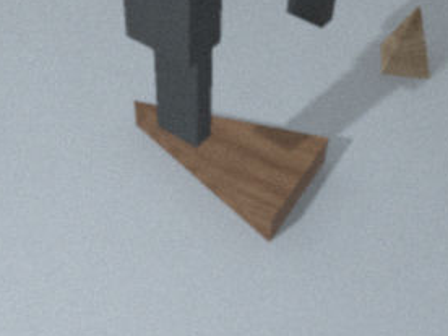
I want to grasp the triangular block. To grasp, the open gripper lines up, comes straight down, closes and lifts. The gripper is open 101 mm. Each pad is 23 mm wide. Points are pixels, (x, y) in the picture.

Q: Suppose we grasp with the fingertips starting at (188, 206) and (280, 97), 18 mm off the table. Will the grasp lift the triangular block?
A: Yes
